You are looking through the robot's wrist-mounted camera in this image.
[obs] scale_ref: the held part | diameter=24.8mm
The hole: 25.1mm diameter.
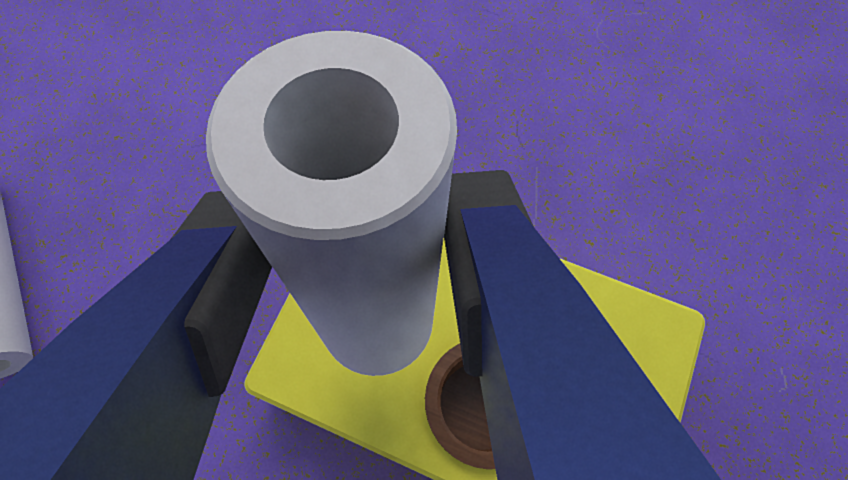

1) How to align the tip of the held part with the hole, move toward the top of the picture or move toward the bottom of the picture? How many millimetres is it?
down, 15.6 mm
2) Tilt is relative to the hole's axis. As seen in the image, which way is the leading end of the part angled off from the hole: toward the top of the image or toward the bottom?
bottom
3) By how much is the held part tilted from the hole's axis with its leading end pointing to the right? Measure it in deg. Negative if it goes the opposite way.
-2
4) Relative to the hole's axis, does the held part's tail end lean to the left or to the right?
right
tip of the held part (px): [377, 318]
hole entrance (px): [488, 400]
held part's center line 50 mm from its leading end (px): [354, 222]
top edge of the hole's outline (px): [486, 352]
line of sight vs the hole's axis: 6°
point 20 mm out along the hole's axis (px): [495, 395]
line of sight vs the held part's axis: 16°
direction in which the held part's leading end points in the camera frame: [-0.01, 0.40, 0.92]
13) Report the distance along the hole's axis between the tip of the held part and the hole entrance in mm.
Hard to tell from nearly end-on: about 19 to 35 mm. A side view would settle it.
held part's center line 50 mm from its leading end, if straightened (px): [339, 244]
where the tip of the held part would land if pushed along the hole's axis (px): [388, 341]
